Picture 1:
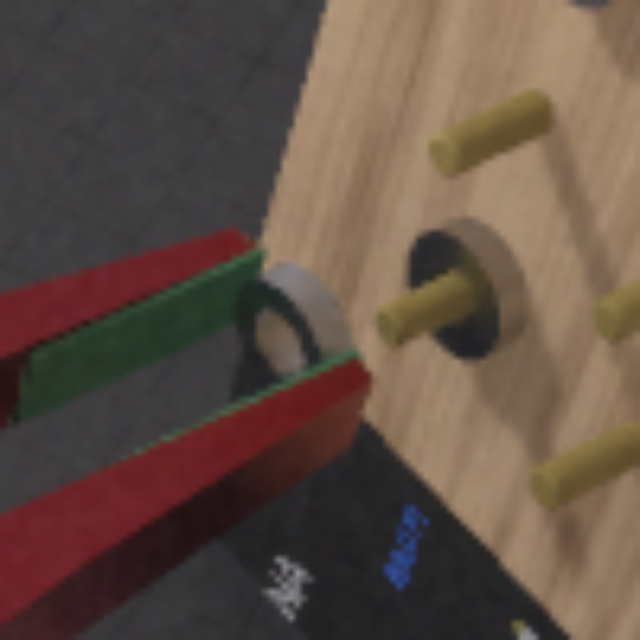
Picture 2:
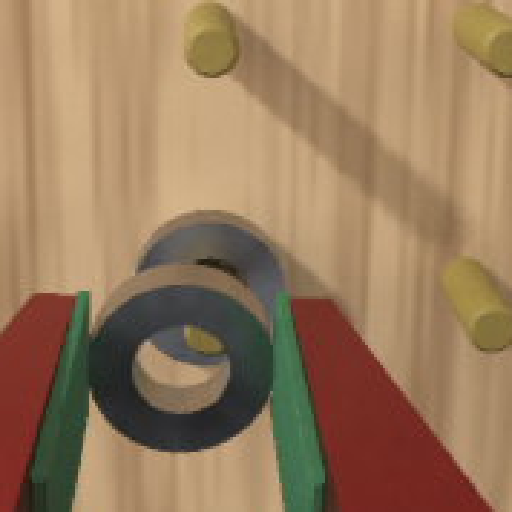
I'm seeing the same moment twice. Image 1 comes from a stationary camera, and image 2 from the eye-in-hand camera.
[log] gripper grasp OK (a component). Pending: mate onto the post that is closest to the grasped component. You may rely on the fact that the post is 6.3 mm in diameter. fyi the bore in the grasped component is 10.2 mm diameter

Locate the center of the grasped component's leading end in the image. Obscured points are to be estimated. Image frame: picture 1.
(311, 327)
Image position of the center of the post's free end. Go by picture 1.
(386, 329)
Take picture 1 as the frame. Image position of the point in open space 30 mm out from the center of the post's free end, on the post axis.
(218, 411)
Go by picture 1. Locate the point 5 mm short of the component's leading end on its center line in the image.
(283, 342)
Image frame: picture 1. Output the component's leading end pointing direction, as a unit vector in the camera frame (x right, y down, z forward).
[0.83, -0.48, 0.29]
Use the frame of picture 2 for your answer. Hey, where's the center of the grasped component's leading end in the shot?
(181, 345)
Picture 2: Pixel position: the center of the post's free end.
(210, 333)
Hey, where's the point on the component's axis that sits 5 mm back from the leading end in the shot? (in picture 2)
(181, 367)
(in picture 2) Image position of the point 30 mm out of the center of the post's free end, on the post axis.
(216, 457)
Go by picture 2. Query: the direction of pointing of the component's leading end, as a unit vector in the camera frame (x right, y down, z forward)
[-0.06, -0.29, 0.95]
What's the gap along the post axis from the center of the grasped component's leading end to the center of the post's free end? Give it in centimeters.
1.16 cm
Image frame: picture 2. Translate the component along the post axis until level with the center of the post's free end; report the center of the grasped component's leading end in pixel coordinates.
(181, 305)
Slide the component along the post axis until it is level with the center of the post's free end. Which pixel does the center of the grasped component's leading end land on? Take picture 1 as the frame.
(376, 295)
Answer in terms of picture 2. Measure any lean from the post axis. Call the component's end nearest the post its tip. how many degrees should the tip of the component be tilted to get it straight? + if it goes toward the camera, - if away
-4°
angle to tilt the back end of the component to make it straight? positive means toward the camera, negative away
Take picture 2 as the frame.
+4°
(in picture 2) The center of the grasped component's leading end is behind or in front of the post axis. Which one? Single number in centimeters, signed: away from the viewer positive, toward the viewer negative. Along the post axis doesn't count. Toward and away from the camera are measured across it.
-0.36
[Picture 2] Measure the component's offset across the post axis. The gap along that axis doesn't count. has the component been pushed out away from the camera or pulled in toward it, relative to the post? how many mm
pulled in toward the camera, 3.6 mm
